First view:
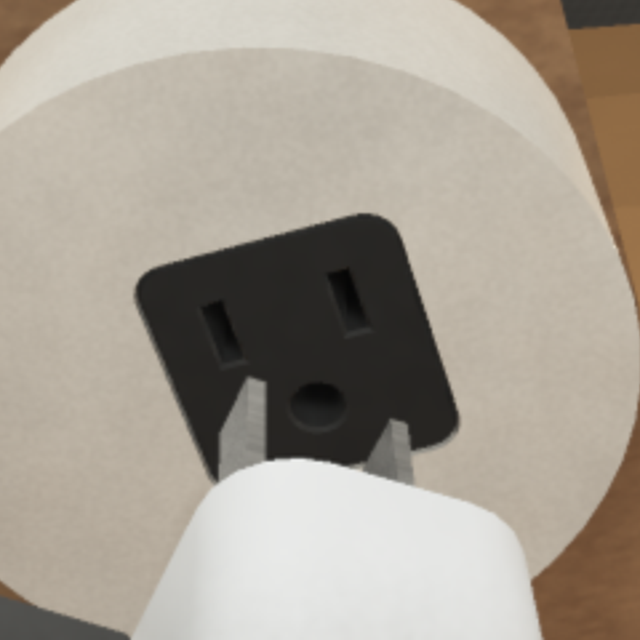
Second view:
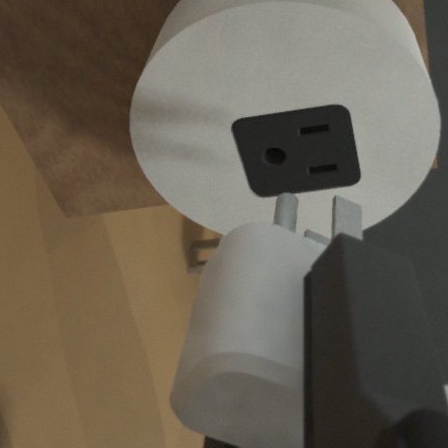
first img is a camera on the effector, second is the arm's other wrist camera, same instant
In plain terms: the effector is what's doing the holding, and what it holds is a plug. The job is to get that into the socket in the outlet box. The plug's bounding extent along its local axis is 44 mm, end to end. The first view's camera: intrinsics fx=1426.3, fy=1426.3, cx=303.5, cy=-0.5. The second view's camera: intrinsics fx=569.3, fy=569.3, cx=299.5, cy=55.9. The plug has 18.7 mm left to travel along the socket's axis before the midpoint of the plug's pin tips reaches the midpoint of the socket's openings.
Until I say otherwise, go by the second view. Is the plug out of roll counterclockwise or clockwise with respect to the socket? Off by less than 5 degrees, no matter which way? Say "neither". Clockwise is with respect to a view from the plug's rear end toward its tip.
clockwise
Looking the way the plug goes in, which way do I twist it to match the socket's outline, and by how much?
Counterclockwise, 39°
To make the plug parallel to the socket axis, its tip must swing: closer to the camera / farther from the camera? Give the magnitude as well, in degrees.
farther, 1 degree
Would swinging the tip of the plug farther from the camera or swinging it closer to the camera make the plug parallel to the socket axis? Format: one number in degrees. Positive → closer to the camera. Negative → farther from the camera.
-1
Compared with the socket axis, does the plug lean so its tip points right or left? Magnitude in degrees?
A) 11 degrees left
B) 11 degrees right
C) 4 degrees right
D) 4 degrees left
C
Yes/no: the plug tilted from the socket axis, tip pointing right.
yes
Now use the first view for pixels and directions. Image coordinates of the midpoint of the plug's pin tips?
(290, 467)
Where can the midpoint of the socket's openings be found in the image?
(300, 361)
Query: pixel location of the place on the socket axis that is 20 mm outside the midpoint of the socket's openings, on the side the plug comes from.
(300, 507)
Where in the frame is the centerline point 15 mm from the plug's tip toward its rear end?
(294, 615)
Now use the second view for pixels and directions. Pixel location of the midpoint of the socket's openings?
(297, 153)
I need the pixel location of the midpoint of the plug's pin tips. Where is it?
(311, 209)
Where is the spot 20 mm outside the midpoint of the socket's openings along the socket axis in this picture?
(297, 215)
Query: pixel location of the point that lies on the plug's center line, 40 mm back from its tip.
(297, 402)
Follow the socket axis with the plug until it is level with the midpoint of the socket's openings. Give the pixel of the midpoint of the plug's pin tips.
(310, 152)
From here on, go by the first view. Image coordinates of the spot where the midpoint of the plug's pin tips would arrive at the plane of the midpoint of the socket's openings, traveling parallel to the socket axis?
(292, 334)
